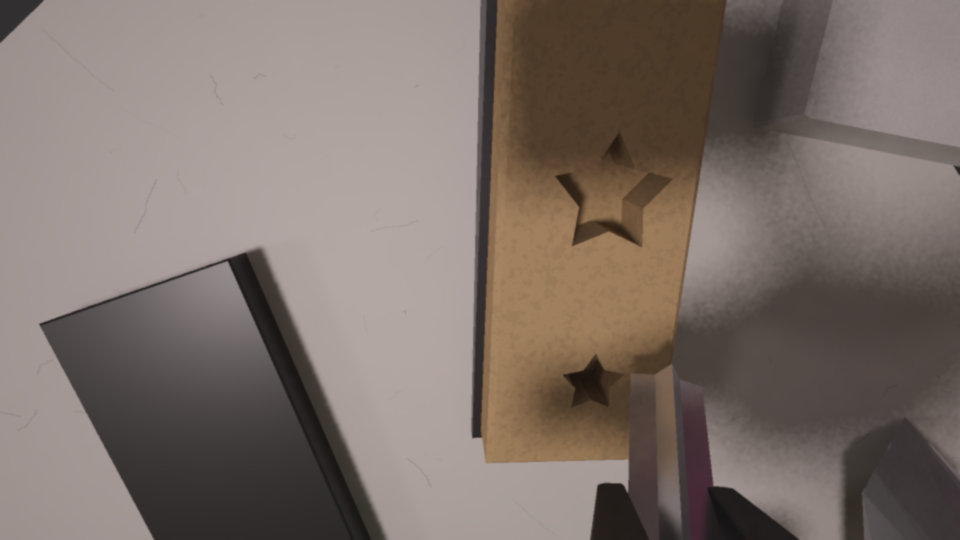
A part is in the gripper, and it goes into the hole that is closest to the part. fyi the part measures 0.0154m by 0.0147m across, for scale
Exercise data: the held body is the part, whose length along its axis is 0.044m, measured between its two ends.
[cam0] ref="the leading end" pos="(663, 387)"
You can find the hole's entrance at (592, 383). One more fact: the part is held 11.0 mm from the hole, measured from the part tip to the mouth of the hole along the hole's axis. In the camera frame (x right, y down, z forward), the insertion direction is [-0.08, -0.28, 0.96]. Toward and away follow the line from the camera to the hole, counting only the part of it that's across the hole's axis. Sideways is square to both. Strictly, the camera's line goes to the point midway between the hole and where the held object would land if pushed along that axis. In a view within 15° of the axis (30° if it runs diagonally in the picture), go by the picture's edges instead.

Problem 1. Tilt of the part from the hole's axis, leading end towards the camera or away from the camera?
towards
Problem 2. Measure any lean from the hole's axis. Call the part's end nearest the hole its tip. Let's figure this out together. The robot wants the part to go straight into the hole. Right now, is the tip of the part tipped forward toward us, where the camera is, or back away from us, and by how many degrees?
Forward toward us, 8 degrees.
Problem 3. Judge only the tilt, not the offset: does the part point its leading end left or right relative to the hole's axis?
right
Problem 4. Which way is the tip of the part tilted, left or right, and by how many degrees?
Right, 28 degrees
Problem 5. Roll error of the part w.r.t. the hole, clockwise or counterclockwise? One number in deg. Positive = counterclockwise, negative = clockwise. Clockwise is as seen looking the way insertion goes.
0
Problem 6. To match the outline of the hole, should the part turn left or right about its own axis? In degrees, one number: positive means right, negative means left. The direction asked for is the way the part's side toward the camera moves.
0
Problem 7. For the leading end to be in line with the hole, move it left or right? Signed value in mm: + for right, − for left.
-13.0
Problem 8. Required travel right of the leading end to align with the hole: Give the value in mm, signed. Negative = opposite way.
-13.0
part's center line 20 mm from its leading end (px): (666, 467)
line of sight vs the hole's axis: 34°
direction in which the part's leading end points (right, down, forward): [0.24, -0.61, 0.75]
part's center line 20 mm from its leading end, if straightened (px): (709, 440)
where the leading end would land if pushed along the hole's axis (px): (644, 364)
